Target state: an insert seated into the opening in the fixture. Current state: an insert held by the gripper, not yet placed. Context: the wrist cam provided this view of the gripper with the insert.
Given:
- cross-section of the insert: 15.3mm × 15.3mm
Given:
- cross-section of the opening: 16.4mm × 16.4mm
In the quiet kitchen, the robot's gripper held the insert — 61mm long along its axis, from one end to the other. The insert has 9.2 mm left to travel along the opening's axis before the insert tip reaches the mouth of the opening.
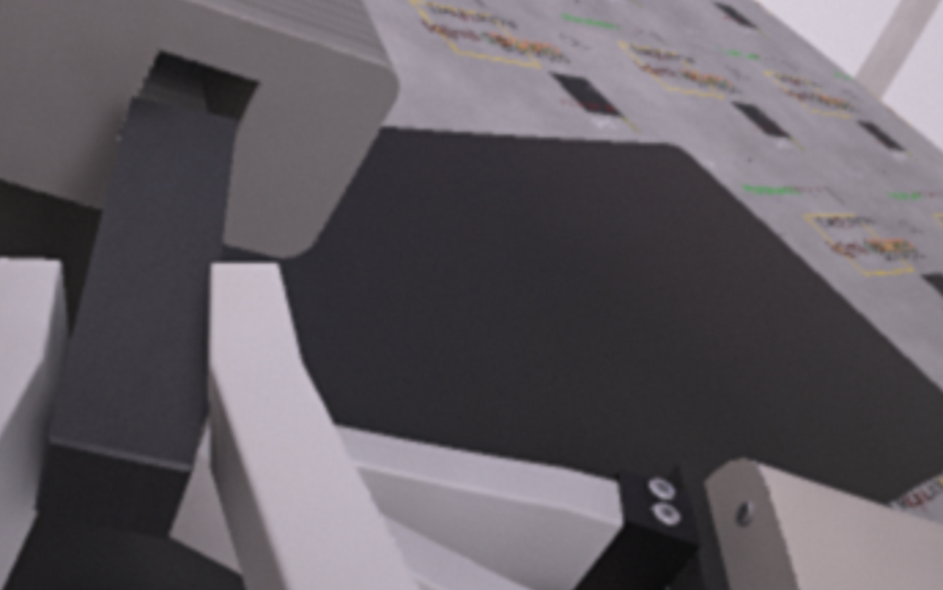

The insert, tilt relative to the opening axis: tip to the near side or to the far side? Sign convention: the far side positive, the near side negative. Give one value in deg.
-3.5
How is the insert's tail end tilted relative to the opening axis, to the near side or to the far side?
far side
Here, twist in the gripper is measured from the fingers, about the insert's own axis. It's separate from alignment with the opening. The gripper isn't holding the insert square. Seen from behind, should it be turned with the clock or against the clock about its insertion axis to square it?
It should be turned against the clock.
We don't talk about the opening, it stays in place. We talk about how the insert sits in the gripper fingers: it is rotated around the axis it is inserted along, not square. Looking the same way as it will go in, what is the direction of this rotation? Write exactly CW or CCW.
CW
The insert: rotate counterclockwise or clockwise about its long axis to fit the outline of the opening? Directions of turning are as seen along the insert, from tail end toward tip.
clockwise
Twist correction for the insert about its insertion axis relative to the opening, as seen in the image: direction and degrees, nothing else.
clockwise 11.7°
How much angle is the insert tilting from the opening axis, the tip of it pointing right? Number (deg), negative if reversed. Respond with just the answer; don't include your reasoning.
11.3
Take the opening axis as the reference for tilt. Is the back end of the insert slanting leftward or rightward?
It slants leftward.
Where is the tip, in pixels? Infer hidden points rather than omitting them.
(175, 146)
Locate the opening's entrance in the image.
(189, 111)
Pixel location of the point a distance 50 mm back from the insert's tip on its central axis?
(124, 418)
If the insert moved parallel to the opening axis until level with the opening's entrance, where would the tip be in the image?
(170, 112)
